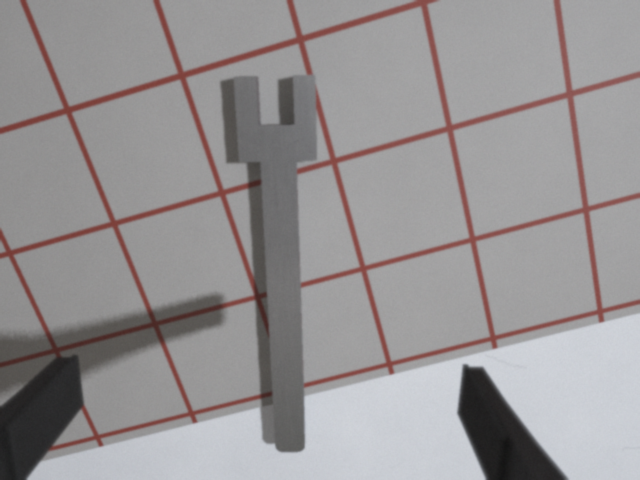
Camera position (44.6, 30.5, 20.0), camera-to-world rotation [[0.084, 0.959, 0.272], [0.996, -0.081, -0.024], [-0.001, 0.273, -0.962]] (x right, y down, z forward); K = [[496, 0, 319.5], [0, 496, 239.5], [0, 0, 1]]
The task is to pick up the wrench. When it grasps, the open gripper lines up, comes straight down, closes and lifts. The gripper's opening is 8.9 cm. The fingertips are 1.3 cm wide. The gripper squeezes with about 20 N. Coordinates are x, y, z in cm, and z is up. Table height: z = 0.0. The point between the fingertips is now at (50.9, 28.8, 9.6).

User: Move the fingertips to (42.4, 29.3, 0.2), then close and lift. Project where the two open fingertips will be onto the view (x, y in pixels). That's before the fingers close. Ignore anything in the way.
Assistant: (164, 39) and (404, 46)

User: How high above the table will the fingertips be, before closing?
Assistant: 0.2 cm

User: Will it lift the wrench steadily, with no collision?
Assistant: No
